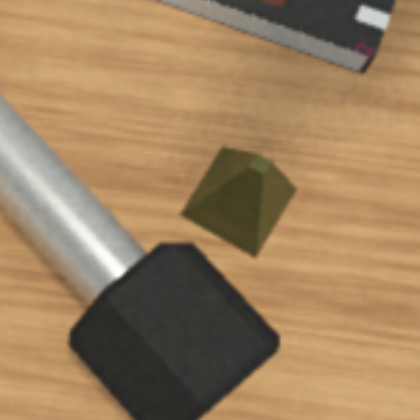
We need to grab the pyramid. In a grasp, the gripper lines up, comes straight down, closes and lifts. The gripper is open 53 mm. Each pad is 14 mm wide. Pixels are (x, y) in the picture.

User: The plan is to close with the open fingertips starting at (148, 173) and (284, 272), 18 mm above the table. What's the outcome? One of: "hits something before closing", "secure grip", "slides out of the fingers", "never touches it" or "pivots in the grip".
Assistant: never touches it
